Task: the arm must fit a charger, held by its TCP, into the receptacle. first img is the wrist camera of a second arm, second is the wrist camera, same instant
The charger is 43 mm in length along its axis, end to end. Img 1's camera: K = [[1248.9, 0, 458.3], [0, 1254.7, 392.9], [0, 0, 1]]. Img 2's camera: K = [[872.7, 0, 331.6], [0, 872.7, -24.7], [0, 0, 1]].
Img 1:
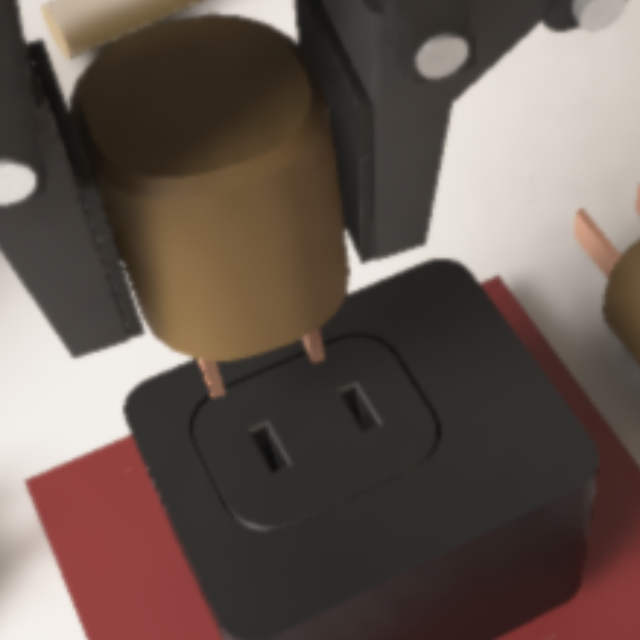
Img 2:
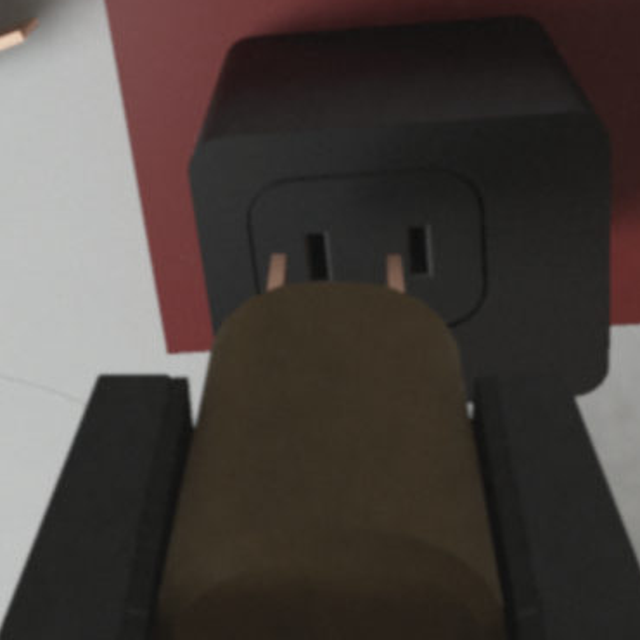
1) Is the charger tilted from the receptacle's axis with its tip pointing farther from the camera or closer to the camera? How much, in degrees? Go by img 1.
0.0°
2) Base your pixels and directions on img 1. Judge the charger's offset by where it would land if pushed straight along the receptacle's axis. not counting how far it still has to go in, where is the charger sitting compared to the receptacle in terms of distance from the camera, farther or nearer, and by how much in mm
farther, 4.1 mm
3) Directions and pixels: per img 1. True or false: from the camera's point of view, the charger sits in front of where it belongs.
False
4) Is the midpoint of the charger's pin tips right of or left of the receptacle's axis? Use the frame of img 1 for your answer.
Left
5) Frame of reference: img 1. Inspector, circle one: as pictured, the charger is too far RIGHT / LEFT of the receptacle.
Left
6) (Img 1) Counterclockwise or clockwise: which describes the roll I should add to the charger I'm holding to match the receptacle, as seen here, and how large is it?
Counterclockwise, 5.1°.
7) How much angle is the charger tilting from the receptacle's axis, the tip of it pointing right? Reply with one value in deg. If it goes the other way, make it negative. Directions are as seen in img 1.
0.0
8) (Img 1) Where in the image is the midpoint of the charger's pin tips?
(261, 360)
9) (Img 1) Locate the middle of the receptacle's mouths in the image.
(314, 426)
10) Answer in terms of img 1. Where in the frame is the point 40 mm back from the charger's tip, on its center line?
(200, 113)
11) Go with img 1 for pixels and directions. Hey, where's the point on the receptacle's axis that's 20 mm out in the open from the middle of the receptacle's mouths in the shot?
(295, 331)
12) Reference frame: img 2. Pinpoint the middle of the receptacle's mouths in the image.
(368, 255)
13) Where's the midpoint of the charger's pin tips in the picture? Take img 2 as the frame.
(336, 276)
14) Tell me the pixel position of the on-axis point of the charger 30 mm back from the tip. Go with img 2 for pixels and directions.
(332, 514)
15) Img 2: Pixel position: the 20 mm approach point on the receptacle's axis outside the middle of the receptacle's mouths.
(373, 372)
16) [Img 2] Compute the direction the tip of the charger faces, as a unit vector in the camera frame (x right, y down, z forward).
[0.01, -0.30, 0.95]
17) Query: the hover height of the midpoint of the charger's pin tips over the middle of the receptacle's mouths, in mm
10.6 mm
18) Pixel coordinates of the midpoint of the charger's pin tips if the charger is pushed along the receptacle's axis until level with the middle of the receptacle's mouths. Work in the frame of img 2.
(337, 222)
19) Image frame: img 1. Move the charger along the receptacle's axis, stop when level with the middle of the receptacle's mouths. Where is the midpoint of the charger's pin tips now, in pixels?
(274, 409)
